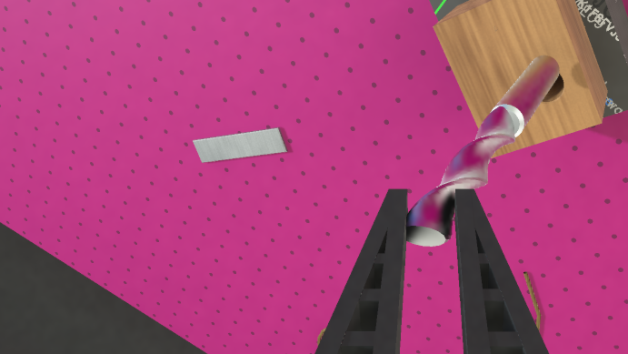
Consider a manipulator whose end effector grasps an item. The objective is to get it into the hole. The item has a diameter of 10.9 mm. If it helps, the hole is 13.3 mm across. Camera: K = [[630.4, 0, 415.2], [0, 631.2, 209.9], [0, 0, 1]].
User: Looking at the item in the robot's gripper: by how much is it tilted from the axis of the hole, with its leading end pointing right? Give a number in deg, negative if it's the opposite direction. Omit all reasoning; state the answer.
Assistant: 4

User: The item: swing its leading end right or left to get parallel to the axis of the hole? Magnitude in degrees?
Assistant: 4° left

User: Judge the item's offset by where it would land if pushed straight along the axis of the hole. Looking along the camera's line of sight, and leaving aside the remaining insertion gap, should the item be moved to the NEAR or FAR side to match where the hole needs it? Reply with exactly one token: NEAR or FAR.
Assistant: FAR

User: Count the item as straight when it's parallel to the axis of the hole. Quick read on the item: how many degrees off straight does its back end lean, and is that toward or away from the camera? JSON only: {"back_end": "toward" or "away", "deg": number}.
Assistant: {"back_end": "away", "deg": 2}
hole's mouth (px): [545, 85]
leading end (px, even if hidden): [545, 69]
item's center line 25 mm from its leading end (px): [528, 91]
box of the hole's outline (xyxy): [528, 68, 563, 102]
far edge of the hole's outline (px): [538, 100]
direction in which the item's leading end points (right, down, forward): [0.38, -0.47, 0.79]
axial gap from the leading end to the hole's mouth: 9 mm
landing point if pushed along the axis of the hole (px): [548, 62]
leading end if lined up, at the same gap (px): [542, 93]
